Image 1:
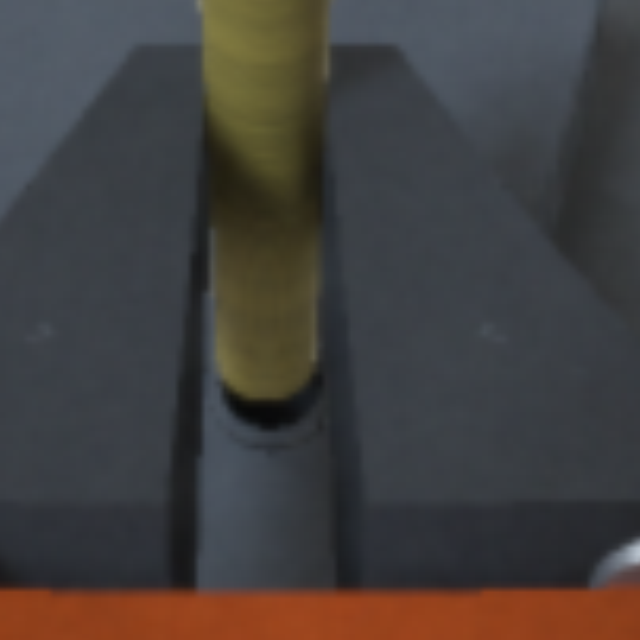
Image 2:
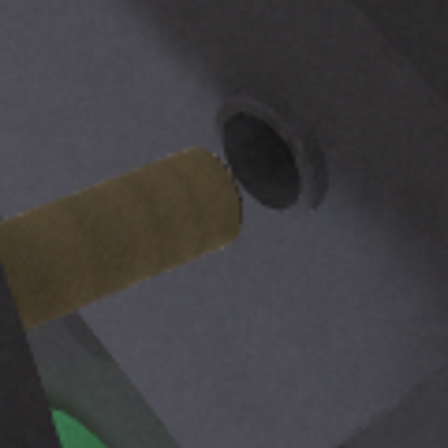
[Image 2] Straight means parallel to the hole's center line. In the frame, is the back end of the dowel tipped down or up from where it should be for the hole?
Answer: up

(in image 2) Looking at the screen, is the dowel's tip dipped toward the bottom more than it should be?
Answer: Yes
